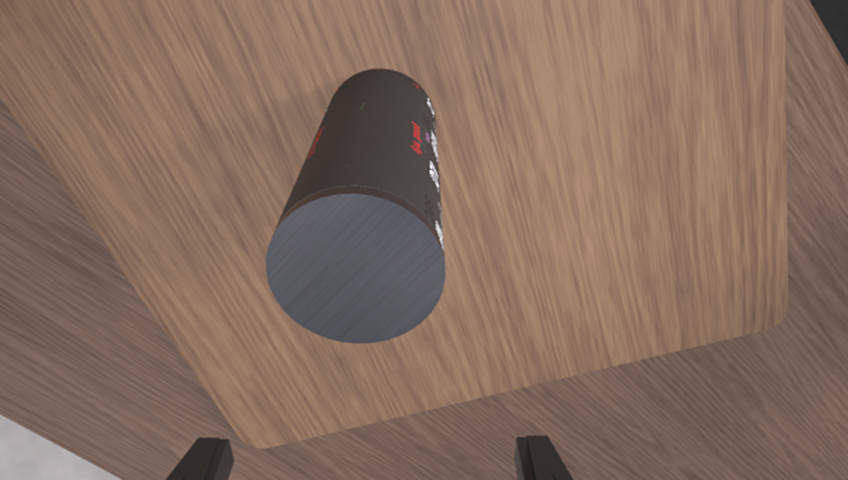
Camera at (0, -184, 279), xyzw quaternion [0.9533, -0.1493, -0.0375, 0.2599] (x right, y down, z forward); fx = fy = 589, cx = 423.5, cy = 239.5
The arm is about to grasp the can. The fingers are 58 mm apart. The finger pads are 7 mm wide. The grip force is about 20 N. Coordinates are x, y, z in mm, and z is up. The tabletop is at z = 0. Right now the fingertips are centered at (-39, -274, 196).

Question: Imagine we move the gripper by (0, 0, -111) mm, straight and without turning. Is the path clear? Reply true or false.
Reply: false

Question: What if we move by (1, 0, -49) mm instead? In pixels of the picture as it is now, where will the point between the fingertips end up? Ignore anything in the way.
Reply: (389, 303)

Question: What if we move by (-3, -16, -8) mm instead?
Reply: (385, 466)
